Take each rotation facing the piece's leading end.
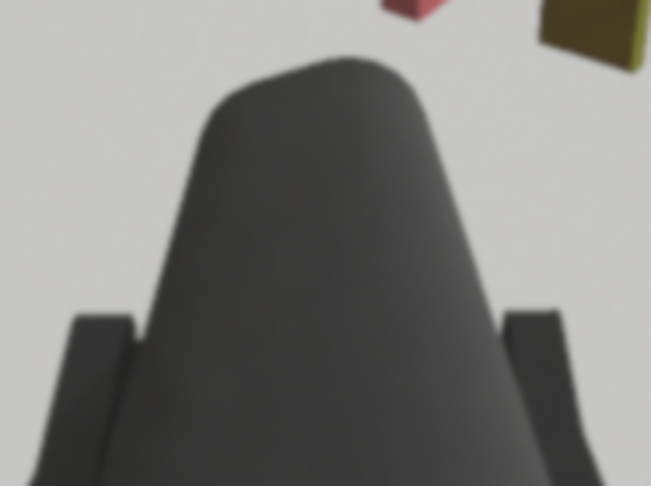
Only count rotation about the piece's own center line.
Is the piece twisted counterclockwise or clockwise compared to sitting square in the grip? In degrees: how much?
17° clockwise
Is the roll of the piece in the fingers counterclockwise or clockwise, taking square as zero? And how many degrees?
17° clockwise
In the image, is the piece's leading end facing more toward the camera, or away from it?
away
